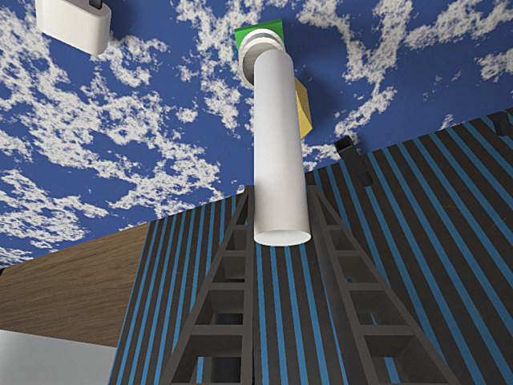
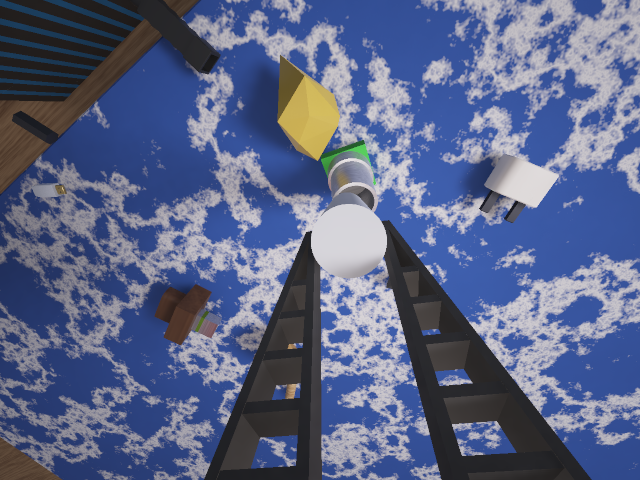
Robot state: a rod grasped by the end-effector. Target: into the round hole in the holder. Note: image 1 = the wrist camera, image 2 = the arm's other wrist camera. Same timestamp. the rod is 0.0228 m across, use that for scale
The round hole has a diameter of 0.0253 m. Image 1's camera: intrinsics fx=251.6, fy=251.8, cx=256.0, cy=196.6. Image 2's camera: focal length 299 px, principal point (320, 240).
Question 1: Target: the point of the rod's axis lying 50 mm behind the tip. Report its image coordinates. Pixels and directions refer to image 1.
(276, 135)
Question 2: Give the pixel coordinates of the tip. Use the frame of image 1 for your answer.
(273, 68)
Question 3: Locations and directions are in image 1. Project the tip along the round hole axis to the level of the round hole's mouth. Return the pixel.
(272, 65)
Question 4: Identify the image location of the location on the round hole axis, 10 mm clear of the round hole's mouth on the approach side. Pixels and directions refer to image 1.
(263, 69)
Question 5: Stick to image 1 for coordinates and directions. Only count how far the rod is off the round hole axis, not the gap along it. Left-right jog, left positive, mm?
5.9 mm
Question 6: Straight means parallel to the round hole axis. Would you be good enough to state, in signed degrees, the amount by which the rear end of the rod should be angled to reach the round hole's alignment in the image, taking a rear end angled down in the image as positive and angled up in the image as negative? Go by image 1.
-27°
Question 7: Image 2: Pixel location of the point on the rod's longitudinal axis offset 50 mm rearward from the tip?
(347, 220)
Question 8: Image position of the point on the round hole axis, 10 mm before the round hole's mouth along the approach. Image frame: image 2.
(356, 211)
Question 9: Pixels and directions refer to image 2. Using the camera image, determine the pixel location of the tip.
(346, 210)
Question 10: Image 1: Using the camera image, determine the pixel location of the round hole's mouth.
(263, 66)
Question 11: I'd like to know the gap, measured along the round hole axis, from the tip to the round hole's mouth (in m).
0.0069 m
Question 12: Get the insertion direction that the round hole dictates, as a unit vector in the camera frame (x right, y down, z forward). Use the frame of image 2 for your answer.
[0.00, -0.61, 0.80]
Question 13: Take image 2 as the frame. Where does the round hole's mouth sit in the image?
(354, 203)
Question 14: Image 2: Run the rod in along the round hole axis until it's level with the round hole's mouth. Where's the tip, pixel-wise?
(346, 204)
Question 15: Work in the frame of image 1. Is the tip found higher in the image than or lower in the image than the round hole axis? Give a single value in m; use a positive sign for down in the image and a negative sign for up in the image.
-0.0003
